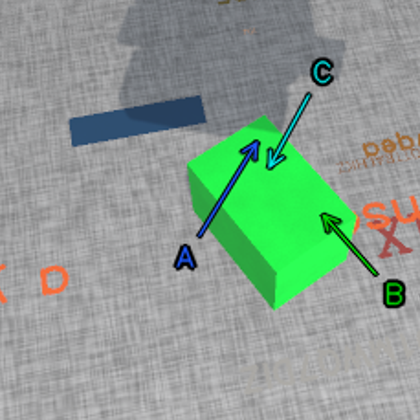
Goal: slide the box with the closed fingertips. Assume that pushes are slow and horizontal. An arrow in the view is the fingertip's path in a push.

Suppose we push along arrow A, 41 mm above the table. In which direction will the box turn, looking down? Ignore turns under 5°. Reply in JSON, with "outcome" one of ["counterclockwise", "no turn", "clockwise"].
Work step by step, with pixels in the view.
The push goes from (199, 235) to (256, 143).
In the view, it goes mostly up.
The center of mass is at (269, 213). Projected to the push's height, it's at (270, 194).
The push's line passes left of the center of mass.
Pushing up, left of the center of mass, turns it clockwise.
Answer: {"outcome": "clockwise"}
